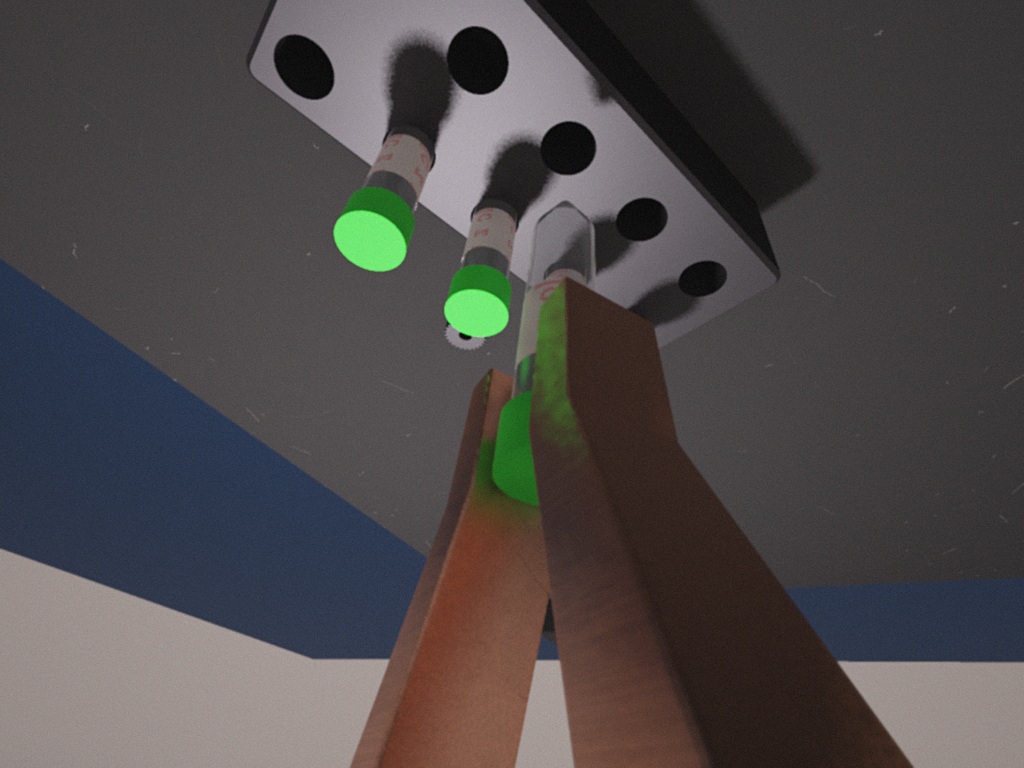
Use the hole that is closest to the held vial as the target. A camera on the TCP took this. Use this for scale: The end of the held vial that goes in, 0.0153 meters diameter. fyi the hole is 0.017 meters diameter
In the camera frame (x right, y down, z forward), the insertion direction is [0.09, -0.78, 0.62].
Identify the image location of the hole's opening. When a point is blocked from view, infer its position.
[568, 149]
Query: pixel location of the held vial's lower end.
[565, 207]
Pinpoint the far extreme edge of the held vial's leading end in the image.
[565, 213]
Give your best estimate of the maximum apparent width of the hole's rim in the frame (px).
57
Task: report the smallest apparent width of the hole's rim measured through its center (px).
54
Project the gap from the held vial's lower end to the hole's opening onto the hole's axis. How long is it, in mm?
31.6 mm
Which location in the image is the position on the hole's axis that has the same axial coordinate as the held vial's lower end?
[564, 208]
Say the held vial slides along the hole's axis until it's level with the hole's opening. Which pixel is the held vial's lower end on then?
[568, 147]
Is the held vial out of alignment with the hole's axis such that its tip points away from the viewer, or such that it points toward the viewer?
away
